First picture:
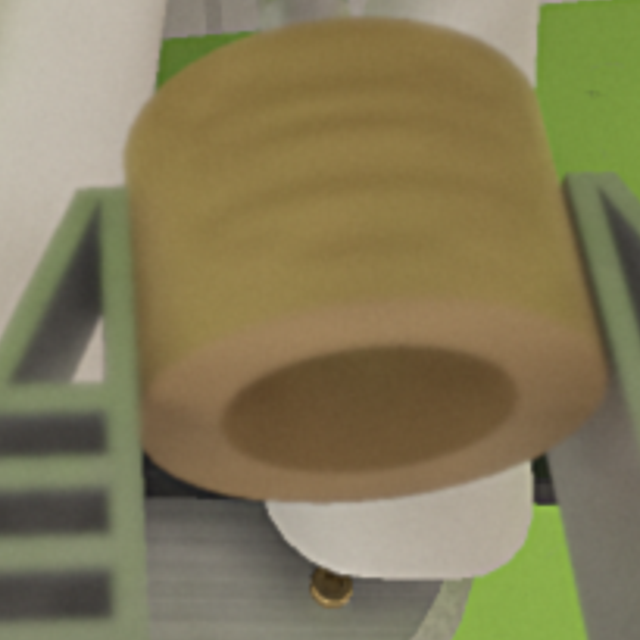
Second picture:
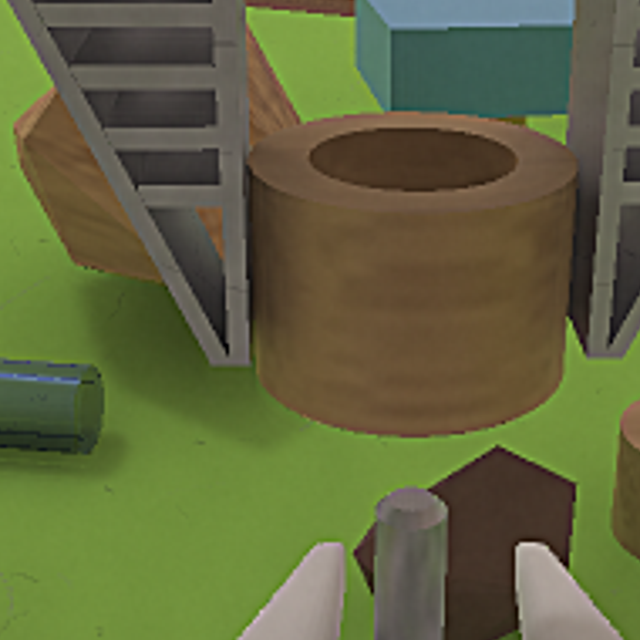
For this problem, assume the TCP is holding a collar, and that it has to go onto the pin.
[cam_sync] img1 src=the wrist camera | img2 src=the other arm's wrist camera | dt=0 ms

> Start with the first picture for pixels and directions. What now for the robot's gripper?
It's lined up and straight, so guide it straight on.
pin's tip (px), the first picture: x=306, y=32
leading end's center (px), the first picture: x=328, y=149
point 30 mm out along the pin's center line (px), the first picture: x=365, y=442
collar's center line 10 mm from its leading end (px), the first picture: x=349, y=289
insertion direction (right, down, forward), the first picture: [-0.04, -0.82, 0.57]
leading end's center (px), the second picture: x=409, y=364
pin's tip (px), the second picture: x=411, y=498
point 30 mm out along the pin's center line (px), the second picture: x=417, y=159
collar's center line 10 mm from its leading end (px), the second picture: x=411, y=252
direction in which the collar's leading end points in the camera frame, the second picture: [-0.02, 0.90, 0.44]
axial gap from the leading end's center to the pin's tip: 12 mm
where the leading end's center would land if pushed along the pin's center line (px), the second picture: x=407, y=484
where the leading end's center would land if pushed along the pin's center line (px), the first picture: x=308, y=8
